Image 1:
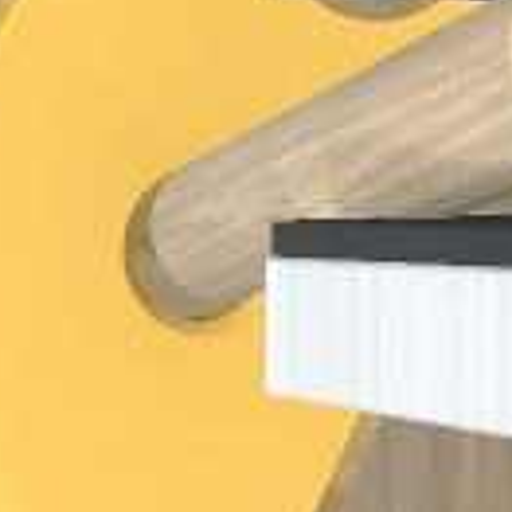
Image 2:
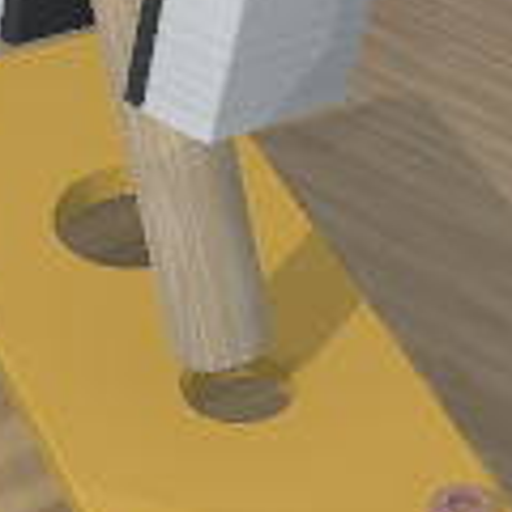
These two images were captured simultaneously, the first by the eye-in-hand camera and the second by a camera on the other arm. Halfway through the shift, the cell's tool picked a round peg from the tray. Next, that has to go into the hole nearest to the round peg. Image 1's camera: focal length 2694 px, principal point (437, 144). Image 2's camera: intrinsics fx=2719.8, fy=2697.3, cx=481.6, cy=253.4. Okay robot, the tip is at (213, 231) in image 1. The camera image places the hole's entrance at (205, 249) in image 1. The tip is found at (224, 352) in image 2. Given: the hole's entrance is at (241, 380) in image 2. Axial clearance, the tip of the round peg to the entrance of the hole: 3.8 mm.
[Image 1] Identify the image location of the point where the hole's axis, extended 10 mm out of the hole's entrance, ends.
(253, 254)
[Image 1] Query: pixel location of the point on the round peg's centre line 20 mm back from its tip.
(314, 185)
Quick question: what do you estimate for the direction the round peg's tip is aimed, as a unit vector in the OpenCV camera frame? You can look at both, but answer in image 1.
[-0.41, 0.18, 0.89]
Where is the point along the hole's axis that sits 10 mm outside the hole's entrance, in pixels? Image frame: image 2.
(238, 310)
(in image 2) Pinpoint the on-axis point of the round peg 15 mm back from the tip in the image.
(199, 234)
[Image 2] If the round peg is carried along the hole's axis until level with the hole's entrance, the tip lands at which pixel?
(226, 379)
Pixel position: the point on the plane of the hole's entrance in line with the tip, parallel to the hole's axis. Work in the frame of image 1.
(195, 230)
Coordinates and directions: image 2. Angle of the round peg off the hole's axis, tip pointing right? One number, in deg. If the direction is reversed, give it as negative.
+8
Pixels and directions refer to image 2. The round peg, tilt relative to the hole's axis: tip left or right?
Right
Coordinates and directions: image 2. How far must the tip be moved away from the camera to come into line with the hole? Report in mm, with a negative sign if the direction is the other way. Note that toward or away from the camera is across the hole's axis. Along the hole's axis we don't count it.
-0.4
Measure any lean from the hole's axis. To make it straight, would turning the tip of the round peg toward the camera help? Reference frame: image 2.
No
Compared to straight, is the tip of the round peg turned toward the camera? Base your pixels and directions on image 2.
Yes
